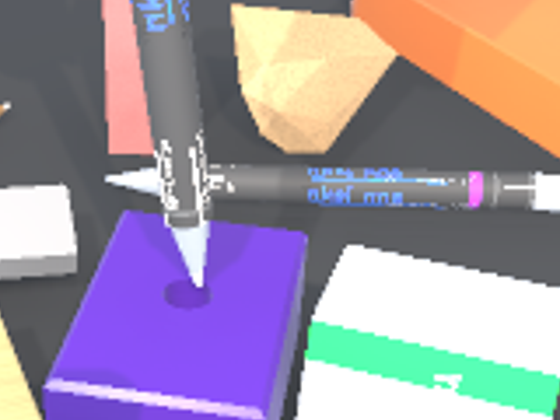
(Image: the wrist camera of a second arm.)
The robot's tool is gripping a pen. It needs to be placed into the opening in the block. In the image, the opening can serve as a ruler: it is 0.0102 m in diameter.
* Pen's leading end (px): (198, 286)
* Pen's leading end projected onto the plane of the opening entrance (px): (198, 289)
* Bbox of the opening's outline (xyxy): [162, 279, 212, 309]
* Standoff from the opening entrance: 0.9 mm
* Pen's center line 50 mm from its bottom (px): (164, 46)
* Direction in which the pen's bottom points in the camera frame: [0.13, 0.80, 0.59]

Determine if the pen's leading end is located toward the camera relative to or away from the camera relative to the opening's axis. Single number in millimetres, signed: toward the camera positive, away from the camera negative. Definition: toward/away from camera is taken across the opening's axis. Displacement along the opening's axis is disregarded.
-1.6

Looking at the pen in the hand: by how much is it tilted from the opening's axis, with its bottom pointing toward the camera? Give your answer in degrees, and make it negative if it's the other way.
5
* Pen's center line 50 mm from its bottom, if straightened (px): (204, 53)
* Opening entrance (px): (187, 294)

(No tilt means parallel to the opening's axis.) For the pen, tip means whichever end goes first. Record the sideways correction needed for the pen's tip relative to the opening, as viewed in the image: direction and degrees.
Left, 8°

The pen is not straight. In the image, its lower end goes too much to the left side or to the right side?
right
